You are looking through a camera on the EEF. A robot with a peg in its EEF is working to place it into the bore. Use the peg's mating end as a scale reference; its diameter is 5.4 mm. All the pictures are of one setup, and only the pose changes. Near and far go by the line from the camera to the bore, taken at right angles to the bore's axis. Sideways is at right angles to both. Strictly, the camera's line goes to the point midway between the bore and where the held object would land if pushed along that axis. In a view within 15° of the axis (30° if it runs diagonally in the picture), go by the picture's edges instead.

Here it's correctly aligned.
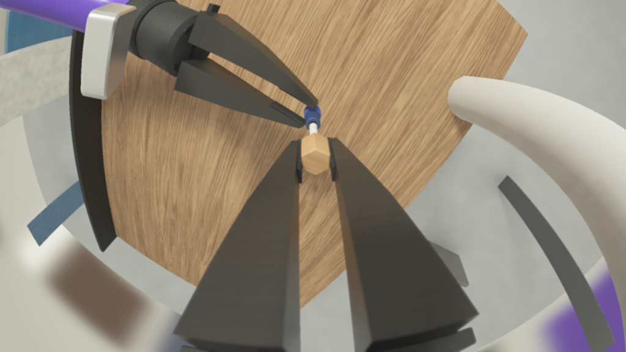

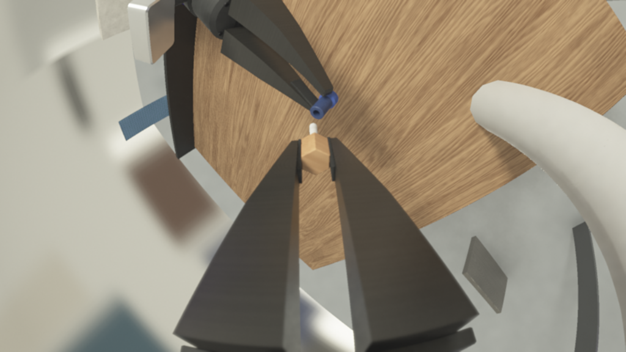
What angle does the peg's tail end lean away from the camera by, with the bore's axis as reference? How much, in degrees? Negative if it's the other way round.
-27
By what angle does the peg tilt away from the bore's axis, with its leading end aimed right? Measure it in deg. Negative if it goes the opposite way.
-16
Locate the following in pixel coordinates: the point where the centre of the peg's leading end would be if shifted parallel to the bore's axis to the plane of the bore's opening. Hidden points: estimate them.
[317, 120]
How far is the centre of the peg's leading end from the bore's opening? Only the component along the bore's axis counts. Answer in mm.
8 mm

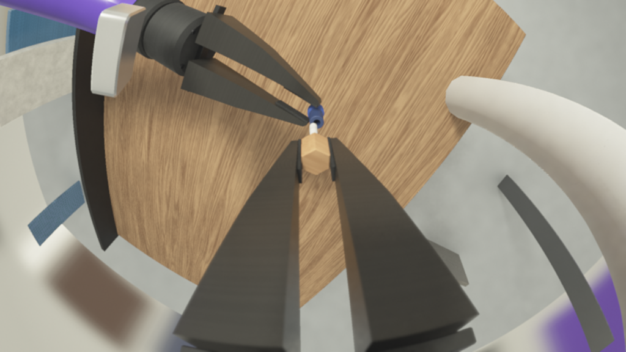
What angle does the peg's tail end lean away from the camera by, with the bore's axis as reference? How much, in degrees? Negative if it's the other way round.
0
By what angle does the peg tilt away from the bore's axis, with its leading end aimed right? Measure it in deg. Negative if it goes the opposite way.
0
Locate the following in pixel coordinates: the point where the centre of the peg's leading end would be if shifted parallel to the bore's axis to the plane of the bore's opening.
[312, 120]
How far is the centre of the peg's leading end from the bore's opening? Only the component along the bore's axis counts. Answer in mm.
10 mm

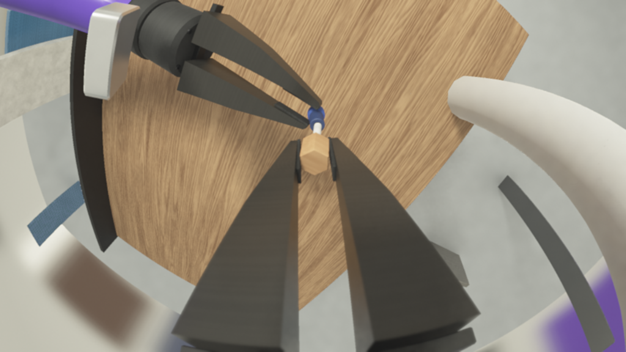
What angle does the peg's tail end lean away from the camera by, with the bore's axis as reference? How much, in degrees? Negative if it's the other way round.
0
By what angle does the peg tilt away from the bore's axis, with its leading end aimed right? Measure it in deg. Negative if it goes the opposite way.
5
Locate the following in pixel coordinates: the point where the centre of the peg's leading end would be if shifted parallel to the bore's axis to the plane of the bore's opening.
[317, 124]
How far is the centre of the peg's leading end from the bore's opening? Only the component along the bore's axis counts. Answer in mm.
3 mm

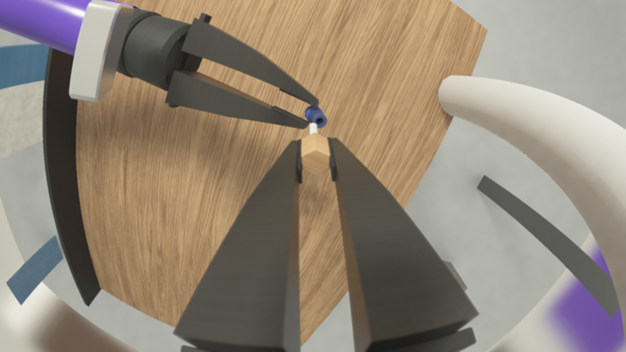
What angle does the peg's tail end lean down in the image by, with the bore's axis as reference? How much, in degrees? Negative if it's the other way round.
9
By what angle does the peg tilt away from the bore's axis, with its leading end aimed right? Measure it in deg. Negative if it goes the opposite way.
9
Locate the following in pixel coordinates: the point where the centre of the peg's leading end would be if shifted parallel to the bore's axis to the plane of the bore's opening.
[313, 126]
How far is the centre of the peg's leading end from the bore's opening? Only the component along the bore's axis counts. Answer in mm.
1 mm

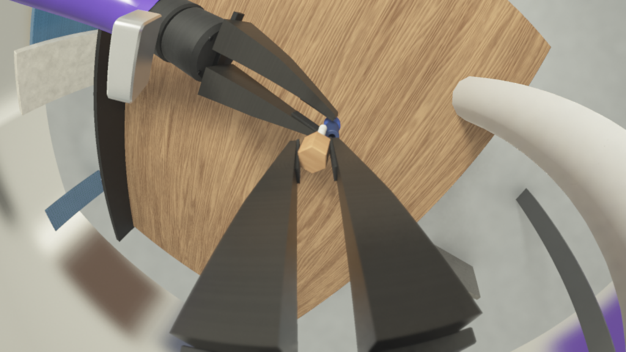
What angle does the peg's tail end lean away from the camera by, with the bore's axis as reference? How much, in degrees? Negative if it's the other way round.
-2
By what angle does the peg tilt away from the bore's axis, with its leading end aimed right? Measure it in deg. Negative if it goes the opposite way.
6
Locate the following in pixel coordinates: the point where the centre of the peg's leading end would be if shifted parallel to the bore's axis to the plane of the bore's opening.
[323, 126]
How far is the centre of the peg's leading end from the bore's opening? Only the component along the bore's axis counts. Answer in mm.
3 mm

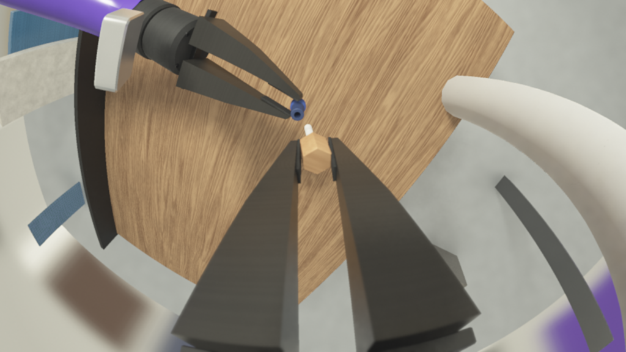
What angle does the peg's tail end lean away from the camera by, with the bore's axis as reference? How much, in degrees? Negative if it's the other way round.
-1
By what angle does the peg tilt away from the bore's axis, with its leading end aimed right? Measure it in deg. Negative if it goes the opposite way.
-6
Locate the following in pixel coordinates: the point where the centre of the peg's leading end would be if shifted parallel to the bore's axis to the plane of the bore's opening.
[307, 113]
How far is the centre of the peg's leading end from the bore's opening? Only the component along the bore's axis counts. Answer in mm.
28 mm

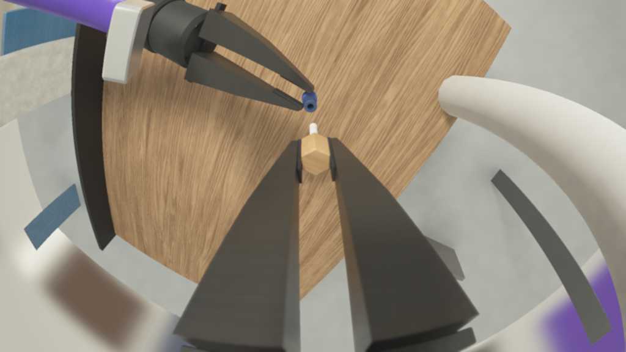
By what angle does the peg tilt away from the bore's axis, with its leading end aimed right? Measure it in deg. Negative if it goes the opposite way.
2
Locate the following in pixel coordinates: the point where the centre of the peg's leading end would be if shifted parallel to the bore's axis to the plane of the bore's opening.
[311, 109]
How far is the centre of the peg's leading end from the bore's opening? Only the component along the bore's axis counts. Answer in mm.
33 mm
